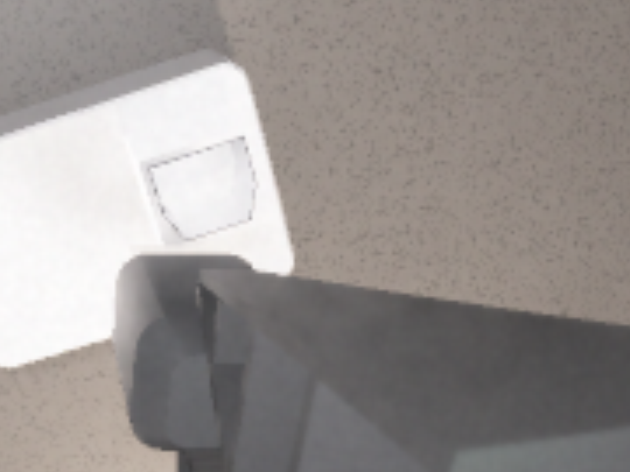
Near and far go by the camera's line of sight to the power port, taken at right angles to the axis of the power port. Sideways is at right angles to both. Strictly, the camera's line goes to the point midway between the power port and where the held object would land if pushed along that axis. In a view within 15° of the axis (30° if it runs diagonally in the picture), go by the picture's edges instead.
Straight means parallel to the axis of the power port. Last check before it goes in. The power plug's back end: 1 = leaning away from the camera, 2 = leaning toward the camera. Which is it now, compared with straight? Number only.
2

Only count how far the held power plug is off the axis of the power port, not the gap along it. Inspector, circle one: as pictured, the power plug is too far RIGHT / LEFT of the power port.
Left

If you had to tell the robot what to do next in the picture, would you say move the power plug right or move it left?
I'd say move it right.

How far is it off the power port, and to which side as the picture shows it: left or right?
13.5 mm to the left

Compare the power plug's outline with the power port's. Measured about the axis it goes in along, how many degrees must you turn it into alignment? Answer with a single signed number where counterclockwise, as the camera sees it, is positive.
+20 degrees

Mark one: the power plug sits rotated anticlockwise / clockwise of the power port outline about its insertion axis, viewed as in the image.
clockwise

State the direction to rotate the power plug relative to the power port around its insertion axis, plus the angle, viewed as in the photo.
counterclockwise, 20°

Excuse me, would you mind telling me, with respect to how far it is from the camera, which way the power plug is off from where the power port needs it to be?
Too far from the camera

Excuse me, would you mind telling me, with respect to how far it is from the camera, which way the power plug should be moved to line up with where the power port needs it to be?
Nearer the camera

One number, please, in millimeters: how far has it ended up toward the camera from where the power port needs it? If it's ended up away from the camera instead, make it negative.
-10.0 mm
